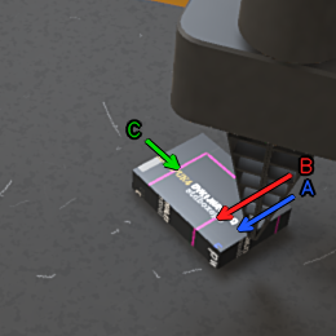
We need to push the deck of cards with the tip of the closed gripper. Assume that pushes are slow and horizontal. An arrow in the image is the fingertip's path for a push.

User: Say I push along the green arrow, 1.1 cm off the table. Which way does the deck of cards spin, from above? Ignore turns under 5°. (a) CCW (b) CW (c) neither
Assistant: c
